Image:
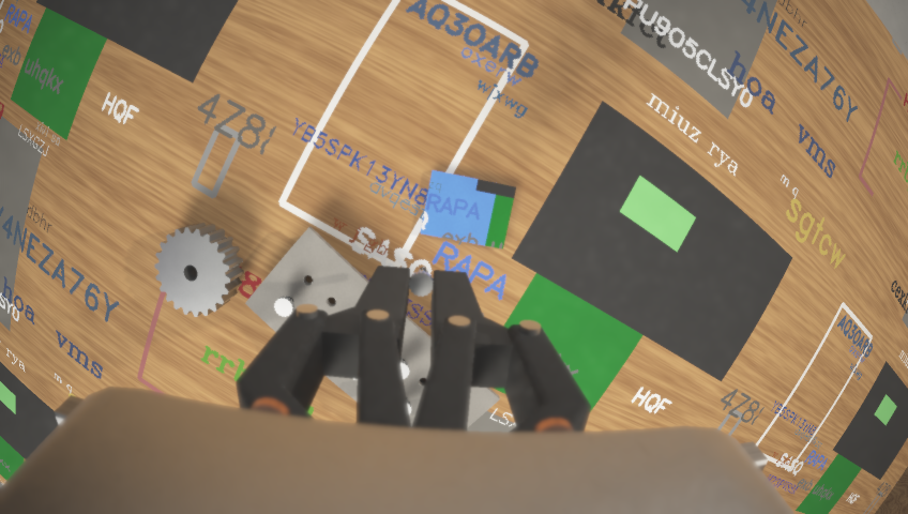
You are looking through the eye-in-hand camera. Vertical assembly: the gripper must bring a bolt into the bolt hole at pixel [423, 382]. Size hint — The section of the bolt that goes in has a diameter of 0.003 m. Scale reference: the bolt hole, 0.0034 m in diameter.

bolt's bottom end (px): (423, 271)
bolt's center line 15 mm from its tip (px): (421, 282)
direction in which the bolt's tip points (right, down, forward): [-0.02, -0.19, 0.98]
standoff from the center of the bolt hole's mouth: 15.2 mm
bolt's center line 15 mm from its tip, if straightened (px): (422, 282)
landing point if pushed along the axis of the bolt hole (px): (424, 261)
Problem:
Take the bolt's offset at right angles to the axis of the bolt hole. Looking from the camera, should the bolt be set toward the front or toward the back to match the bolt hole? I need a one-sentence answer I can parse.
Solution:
It should be set toward the back.
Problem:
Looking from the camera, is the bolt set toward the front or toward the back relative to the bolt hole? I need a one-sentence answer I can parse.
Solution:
It is set toward the front.
